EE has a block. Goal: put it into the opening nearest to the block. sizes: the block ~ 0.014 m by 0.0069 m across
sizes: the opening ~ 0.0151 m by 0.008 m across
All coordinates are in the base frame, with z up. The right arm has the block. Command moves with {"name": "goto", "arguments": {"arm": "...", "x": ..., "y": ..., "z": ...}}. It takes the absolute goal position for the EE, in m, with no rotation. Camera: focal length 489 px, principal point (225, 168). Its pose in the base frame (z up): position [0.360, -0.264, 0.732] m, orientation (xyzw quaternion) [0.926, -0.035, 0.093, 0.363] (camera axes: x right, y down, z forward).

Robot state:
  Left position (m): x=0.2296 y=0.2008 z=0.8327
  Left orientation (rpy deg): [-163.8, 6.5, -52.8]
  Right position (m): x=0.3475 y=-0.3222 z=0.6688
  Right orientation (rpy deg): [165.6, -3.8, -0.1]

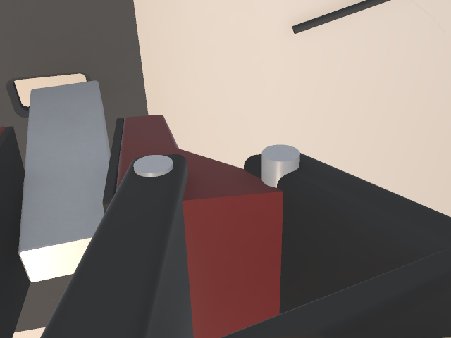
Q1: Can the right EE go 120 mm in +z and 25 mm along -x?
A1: {"name": "goto", "arguments": {"arm": "right", "x": 0.3225, "y": -0.3222, "z": 0.7888}}
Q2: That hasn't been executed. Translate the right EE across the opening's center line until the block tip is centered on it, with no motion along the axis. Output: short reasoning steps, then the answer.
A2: Now at x=0.3475 y=-0.3222 z=0.6688
Move by x=-0.0033 y=0.0000 z=0.0000
x: 0.3475 - 0.0033 = 0.3442
y: -0.3222 + 0.0000 = -0.3222
z: 0.6688 + 0.0000 = 0.6688
Answer: {"name": "goto", "arguments": {"arm": "right", "x": 0.3442, "y": -0.3222, "z": 0.6688}}
